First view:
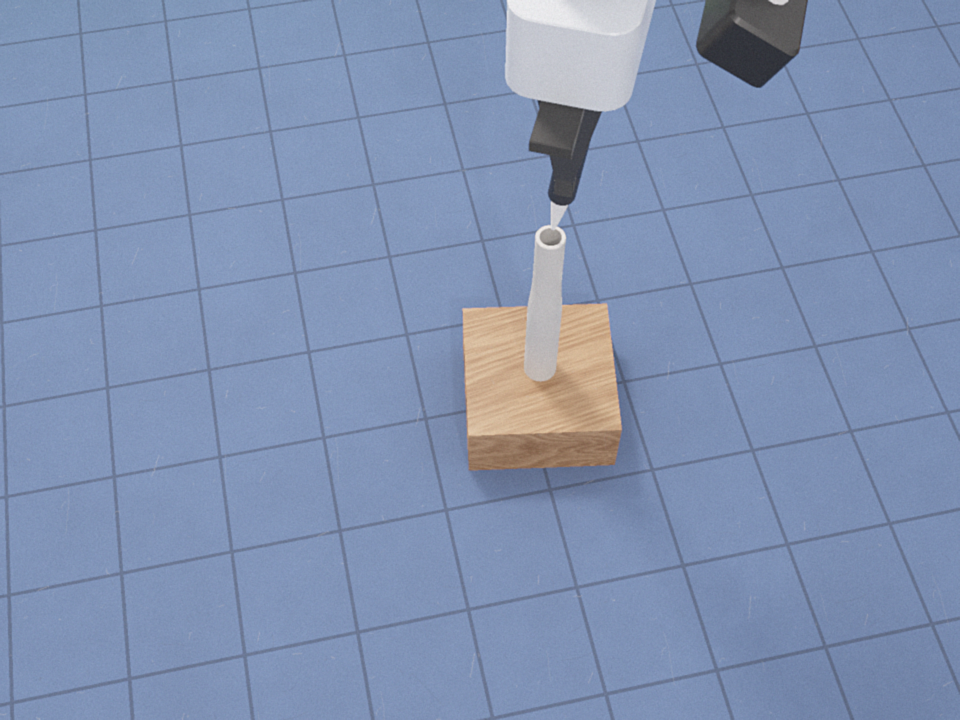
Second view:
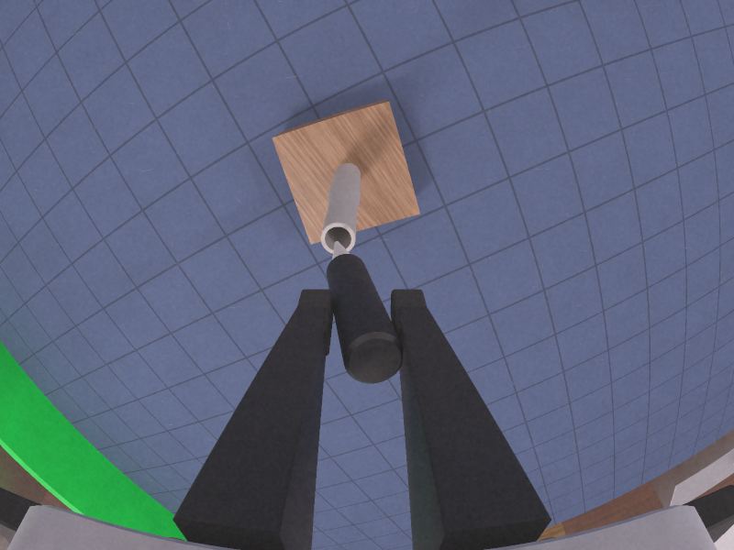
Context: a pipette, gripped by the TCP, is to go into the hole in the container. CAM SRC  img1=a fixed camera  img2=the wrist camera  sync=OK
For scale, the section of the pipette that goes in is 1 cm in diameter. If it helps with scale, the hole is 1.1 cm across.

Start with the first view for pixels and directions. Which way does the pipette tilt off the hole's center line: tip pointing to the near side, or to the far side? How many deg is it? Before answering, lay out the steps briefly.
Tip at (553, 228)
20 mm back along its center line: (558, 207)
If it were straight, that would be at (555, 201)
The difference has a component of 5.5 px to the near side
At about 1.69 px/mm, that's 5.5 / 1.69 = 3.3 mm
Its back end leans asin(3.3 / 20) = 9° that way, so its tip points to the far side
Final answer: Far side, 9°
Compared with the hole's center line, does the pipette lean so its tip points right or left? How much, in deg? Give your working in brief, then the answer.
Tip at (553, 228)
20 mm back along its center line: (558, 207)
If it were straight, that would be at (555, 201)
The difference has a component of 3.3 px right
At about 2.17 px/mm, that's 3.3 / 2.17 = 1.5 mm
Its back end leans asin(1.5 / 20) = 4° that way, so its tip points left
Final answer: Left, 4°
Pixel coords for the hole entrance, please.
(550, 237)
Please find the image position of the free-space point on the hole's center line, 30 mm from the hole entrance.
(553, 197)
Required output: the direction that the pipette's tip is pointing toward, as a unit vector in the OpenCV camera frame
[-0.06, 0.38, 0.92]
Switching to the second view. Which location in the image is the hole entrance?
(338, 239)
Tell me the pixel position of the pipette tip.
(336, 243)
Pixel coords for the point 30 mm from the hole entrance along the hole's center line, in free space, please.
(333, 271)
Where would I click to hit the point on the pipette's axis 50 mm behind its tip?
(353, 293)
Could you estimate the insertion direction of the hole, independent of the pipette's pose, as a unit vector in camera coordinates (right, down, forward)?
[0.00, -0.44, 0.90]
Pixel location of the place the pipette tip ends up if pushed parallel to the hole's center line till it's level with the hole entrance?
(337, 237)
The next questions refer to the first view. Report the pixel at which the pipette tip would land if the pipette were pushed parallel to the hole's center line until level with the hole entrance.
(552, 237)
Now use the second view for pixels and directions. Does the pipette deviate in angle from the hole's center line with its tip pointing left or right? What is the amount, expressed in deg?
Left, 8°
